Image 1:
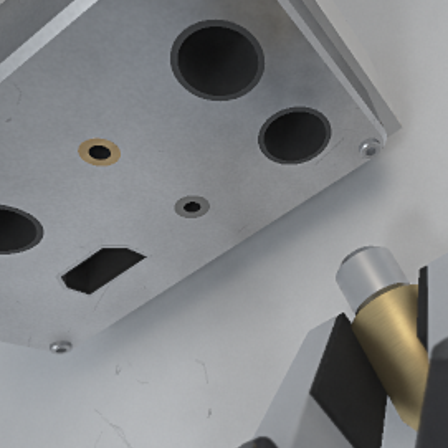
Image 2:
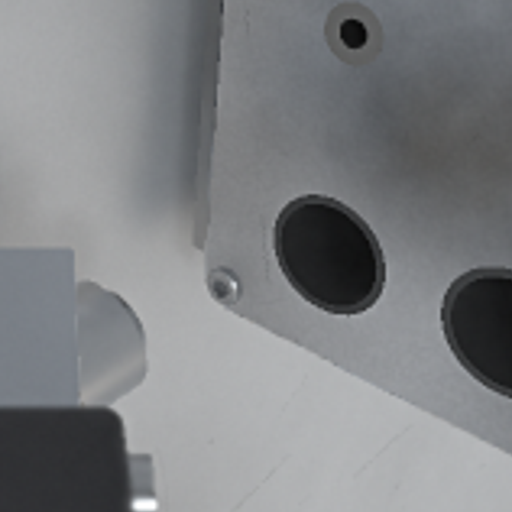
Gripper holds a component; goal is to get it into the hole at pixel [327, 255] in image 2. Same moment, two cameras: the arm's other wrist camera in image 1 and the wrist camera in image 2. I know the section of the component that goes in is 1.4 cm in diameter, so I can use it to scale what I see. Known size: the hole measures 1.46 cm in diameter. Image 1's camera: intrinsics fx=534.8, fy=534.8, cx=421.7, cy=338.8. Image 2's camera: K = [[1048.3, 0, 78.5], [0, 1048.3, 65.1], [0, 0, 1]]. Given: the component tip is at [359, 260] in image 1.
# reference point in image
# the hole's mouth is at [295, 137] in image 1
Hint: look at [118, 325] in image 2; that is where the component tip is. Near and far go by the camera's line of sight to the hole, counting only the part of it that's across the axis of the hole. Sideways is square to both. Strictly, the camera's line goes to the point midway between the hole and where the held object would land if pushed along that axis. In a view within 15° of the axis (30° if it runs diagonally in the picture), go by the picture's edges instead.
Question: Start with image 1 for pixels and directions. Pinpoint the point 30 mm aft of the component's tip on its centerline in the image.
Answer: [424, 371]

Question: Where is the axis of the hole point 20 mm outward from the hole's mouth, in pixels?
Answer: [320, 204]

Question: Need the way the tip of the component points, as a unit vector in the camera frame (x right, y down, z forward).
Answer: [-0.49, -0.82, 0.30]

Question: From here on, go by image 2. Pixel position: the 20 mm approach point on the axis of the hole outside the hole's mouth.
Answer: [239, 317]

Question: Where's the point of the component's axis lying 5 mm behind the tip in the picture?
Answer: [87, 346]

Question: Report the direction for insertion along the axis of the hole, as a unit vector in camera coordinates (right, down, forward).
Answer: [0.69, -0.25, 0.67]

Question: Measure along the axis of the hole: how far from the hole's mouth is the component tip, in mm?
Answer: 31.1 mm

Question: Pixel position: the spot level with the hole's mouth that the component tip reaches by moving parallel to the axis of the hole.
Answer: [267, 232]

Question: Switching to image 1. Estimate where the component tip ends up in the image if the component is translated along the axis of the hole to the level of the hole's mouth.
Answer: [319, 157]

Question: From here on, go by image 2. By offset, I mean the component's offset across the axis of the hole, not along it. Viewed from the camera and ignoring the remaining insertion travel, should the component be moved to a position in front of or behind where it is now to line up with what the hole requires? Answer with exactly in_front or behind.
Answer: in_front

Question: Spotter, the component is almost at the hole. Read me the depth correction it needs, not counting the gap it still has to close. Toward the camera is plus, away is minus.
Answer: +6.7 mm

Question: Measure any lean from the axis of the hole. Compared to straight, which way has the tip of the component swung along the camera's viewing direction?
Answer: Toward the camera

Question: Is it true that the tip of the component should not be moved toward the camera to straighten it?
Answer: Yes

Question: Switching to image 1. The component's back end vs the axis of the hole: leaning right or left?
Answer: right

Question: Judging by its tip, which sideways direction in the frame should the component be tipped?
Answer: Right
